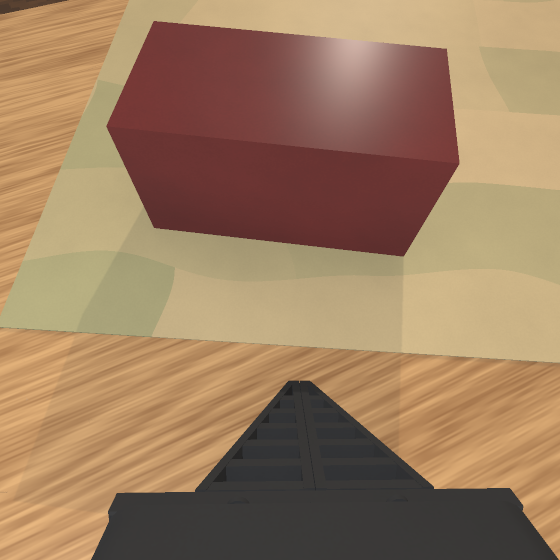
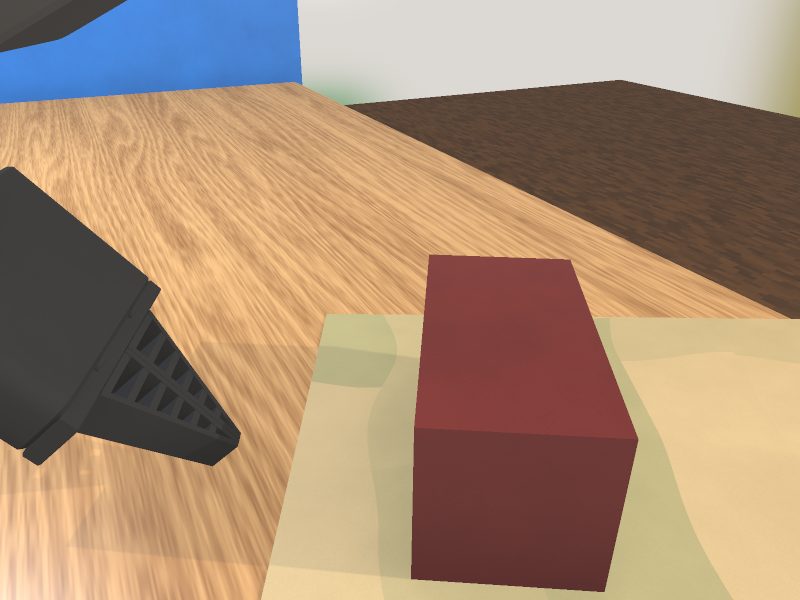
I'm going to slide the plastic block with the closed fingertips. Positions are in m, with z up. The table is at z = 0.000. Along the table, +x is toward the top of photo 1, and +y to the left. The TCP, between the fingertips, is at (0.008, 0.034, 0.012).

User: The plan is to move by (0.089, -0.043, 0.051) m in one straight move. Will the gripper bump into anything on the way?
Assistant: Yes
